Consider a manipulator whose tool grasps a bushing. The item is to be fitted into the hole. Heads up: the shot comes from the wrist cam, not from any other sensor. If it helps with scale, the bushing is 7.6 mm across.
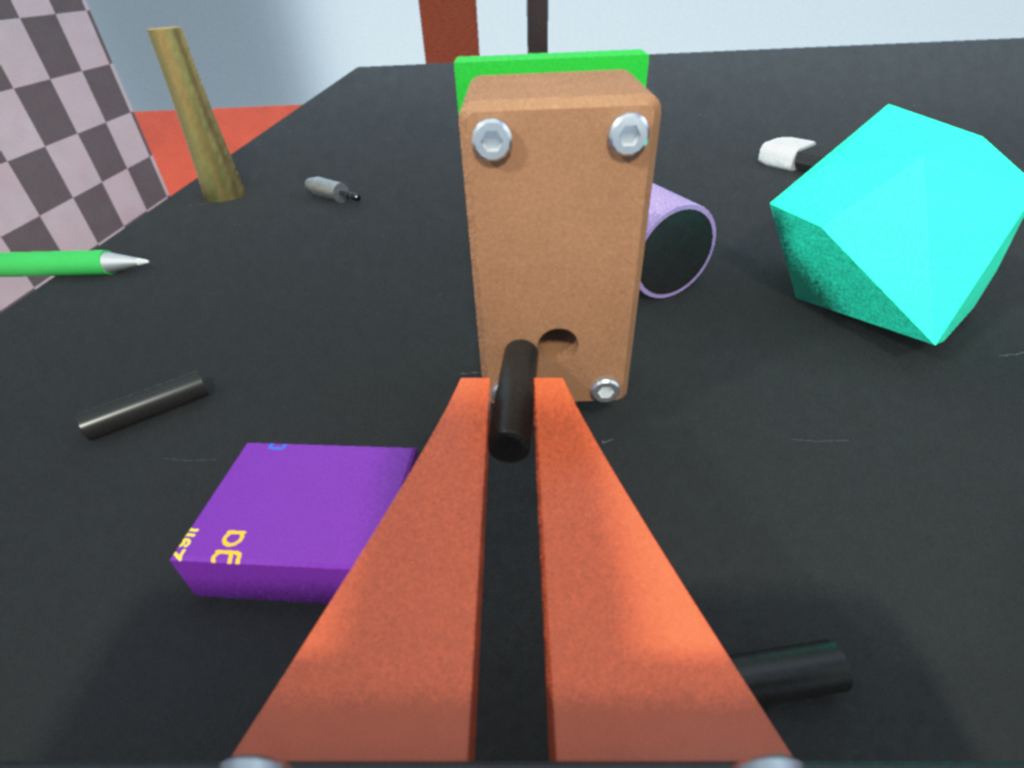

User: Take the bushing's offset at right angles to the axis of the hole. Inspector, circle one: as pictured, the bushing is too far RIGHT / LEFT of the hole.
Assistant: Left
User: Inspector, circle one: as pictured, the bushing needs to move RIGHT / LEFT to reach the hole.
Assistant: Right
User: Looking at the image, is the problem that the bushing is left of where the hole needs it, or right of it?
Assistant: It's left of it.
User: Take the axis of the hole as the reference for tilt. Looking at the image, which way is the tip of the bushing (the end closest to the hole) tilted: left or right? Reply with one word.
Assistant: right
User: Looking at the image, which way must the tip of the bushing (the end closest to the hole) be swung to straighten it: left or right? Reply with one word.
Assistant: left
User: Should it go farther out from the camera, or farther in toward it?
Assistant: Farther in toward the camera, 1.2 mm.
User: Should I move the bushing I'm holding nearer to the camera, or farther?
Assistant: I should move it nearer.
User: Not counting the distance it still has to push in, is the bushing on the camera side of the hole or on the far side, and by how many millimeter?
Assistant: On the far side, 1.2 mm.
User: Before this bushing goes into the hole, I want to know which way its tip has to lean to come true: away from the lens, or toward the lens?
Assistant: Toward the lens
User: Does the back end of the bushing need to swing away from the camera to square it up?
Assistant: Yes
